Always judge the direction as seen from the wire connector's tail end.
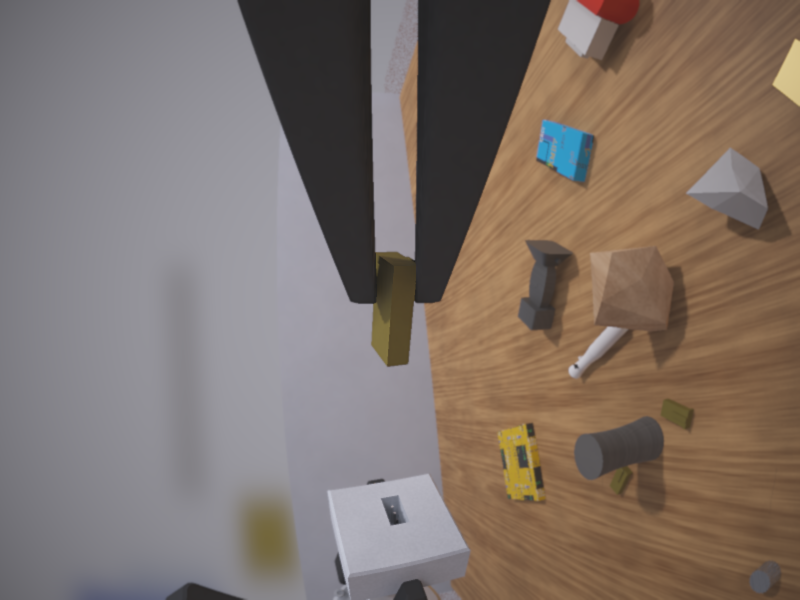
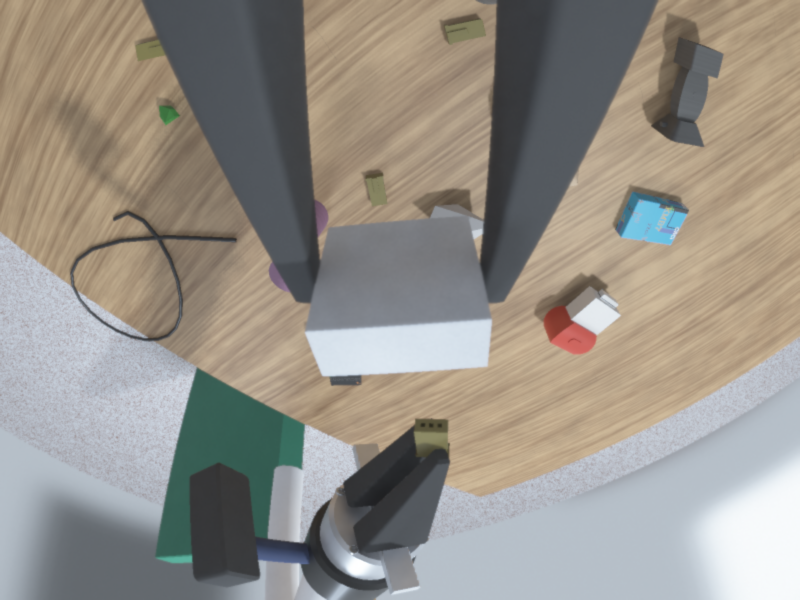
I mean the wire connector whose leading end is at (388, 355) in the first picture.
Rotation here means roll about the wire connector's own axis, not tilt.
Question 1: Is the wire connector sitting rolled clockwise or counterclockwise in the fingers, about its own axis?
Counterclockwise
